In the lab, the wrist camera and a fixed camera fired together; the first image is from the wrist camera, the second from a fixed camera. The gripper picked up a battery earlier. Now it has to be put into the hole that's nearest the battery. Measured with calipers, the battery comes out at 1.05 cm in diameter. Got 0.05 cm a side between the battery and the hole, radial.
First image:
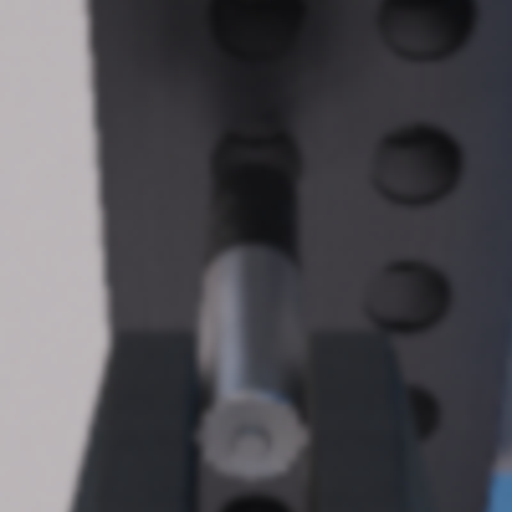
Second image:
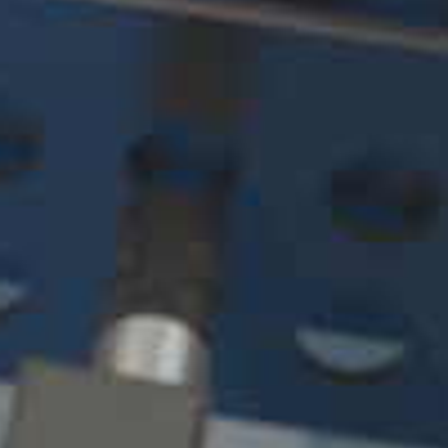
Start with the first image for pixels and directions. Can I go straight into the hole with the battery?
Yes. It's lined up and straight, so slide it straight in.
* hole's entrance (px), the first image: (256, 165)
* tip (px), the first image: (253, 198)
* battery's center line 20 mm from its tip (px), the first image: (252, 294)
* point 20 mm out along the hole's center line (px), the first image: (256, 255)
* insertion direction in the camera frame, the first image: [0.00, -0.59, 0.81]
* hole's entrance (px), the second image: (182, 169)
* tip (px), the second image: (175, 224)
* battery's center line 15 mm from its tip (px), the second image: (156, 333)
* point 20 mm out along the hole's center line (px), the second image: (157, 313)
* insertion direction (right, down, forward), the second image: [0.18, -0.79, 0.58]
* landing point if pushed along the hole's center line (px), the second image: (185, 167)
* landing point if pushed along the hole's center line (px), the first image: (253, 164)
